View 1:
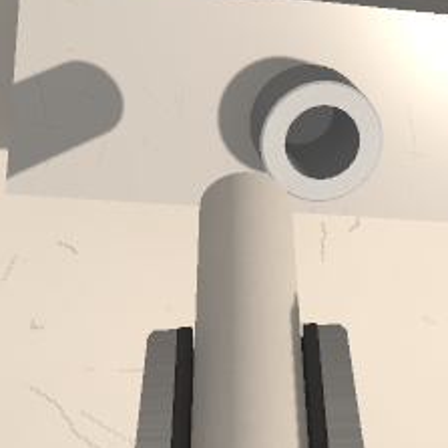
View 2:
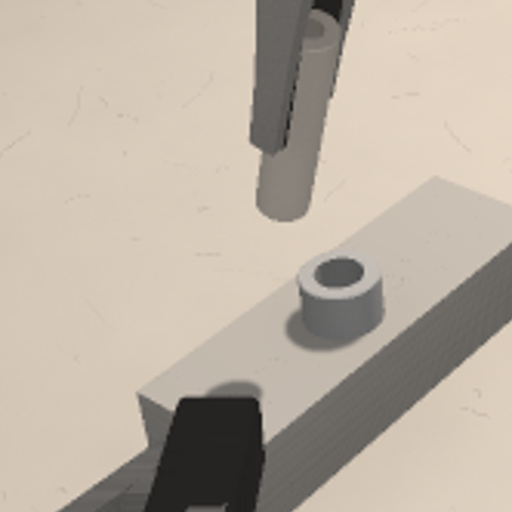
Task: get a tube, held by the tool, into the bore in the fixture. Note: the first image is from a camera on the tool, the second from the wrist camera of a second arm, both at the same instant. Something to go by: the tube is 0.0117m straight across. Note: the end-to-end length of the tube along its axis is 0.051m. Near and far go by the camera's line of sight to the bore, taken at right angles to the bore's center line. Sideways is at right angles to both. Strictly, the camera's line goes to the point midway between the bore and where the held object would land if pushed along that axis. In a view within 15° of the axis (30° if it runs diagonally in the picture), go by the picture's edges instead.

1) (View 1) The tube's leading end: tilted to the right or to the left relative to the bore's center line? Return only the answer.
Right
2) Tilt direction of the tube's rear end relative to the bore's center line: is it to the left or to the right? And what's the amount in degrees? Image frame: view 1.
15° left
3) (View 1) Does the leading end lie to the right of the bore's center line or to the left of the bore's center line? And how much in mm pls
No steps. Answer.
13.8 mm left
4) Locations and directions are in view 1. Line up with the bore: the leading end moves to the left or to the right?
Right
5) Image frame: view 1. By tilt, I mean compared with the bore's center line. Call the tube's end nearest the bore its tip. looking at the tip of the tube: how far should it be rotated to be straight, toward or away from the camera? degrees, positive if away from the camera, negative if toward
+15°
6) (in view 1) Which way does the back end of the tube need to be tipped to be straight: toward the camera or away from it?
The back end needs to be tipped toward the camera.
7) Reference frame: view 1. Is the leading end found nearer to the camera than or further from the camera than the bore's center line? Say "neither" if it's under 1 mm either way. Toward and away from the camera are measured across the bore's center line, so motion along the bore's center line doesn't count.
Nearer
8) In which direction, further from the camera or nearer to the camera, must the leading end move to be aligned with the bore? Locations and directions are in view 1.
Further
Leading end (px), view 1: [245, 208]
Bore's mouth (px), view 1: [322, 142]
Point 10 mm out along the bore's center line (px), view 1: [335, 161]
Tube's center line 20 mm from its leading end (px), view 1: [247, 322]
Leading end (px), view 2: [282, 200]
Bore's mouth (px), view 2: [339, 272]
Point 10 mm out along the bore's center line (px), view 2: [335, 238]
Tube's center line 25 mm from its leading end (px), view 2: [295, 122]
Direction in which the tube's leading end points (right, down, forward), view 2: [-0.21, 0.62, 0.76]
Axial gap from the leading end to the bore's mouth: 29.7 mm
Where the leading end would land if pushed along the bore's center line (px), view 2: [298, 309]
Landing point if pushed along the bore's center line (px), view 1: [220, 144]
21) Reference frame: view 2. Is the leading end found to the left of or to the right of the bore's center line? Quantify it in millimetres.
10.3 mm left
